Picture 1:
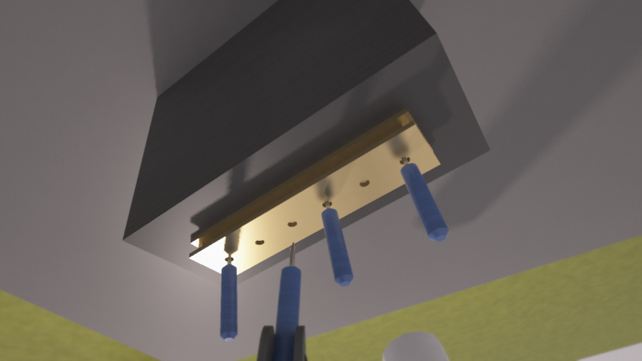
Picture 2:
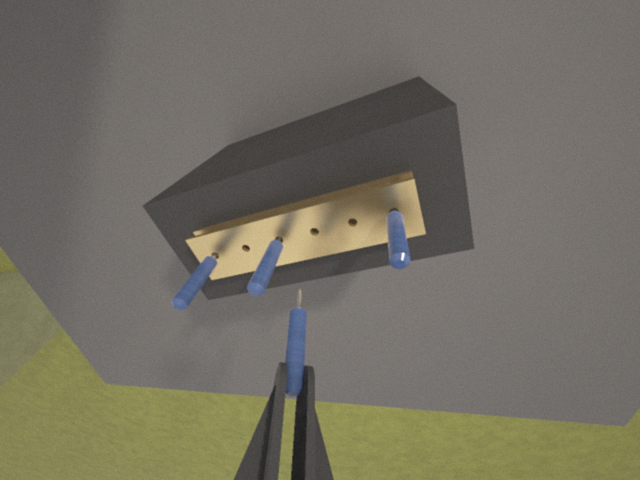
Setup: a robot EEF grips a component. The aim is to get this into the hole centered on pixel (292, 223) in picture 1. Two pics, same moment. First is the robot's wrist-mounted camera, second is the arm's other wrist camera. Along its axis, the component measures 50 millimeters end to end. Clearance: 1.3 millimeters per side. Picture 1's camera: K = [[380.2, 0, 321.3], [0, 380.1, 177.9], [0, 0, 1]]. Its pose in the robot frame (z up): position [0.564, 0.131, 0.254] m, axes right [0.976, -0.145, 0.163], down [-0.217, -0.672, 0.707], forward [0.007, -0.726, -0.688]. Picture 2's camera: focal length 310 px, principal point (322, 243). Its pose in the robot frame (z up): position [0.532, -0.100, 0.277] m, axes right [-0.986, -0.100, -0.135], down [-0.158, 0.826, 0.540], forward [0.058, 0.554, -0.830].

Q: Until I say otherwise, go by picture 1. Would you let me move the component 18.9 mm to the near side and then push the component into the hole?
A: No. That move goes the wrong way. Swing the component's rear end 9° right and 6° to the far side, pivoting on its tip. Shift the component 18.9 mm to the far side. Then slide it straight in.
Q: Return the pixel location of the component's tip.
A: (293, 242)
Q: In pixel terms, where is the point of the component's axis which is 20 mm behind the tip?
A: (290, 284)
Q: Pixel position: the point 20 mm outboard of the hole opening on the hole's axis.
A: (297, 259)
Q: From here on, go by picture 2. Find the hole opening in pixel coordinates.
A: (314, 231)
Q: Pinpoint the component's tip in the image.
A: (300, 288)
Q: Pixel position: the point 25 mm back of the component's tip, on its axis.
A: (296, 333)
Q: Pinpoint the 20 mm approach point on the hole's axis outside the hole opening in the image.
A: (307, 253)
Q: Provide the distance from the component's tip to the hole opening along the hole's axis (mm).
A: 23.8
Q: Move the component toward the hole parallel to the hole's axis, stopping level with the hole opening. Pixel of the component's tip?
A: (308, 260)
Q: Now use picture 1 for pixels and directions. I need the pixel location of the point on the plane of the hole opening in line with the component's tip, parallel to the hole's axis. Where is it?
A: (287, 198)
